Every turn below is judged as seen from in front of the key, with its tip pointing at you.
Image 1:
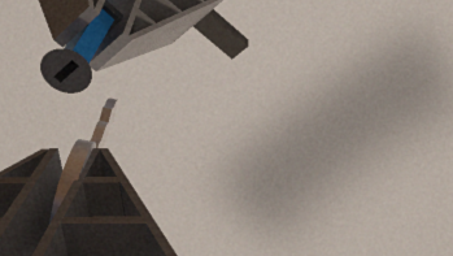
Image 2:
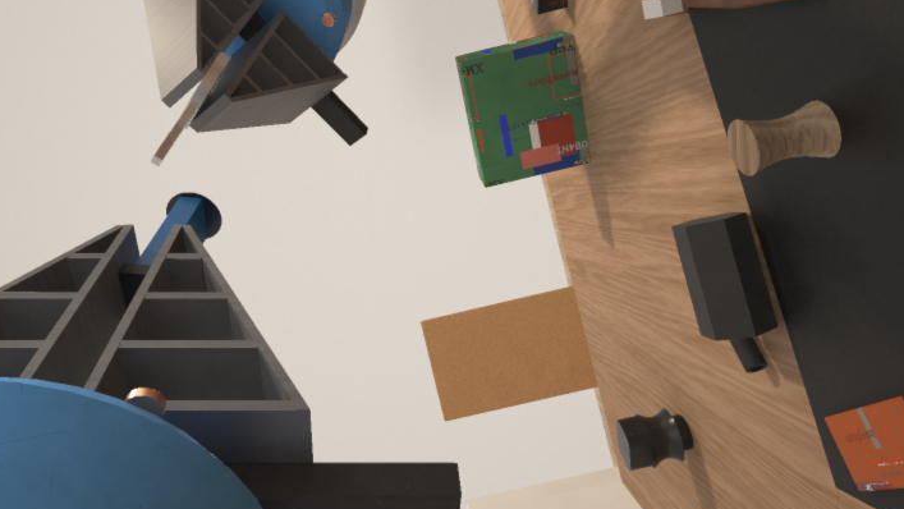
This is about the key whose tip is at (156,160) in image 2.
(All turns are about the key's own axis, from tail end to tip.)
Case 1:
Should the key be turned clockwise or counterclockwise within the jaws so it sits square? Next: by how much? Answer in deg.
Clockwise, 15°
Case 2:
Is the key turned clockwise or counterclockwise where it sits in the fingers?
Counterclockwise
